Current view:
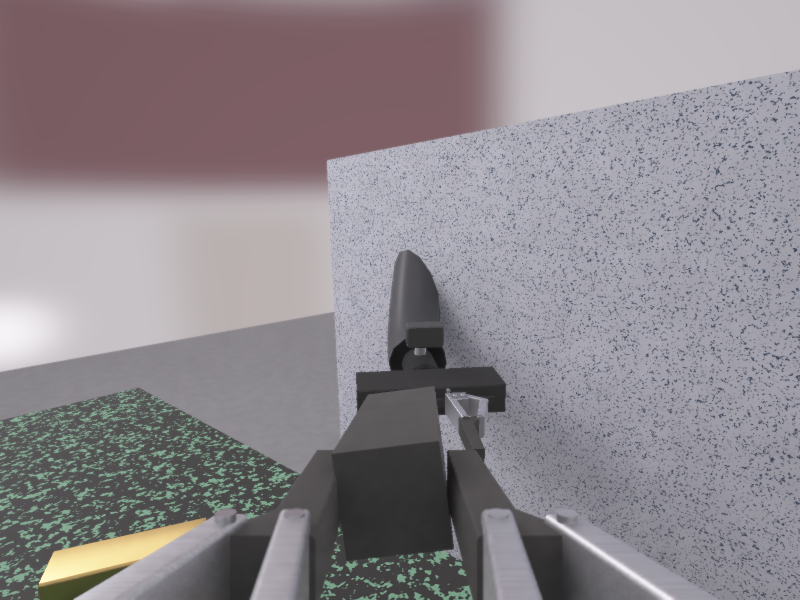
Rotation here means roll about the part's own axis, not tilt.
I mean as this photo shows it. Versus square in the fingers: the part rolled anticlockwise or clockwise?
Anticlockwise
